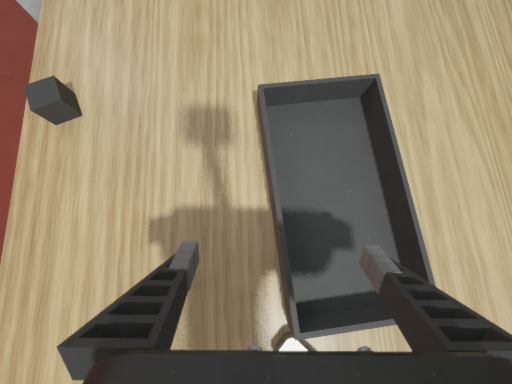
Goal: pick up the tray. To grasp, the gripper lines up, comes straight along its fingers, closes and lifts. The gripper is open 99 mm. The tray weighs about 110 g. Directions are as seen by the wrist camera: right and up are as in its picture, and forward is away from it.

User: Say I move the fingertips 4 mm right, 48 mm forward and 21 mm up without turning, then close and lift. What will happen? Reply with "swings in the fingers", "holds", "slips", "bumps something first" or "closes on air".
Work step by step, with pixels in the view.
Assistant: Open fingertips: [219, 209] and [339, 212]
Their height above the table: 13 mm
Way in: clear.
The fingers overlap it by 24 mm from their tips.
Width at the pads: 7 mm
Once gripped, the pads press on it head-on.
Weight: about 110 g
Center of mass: [332, 195]
The pads can hold that.
Answer: holds

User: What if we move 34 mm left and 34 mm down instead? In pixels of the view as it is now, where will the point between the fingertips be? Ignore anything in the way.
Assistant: [225, 308]

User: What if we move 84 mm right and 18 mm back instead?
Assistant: [442, 262]
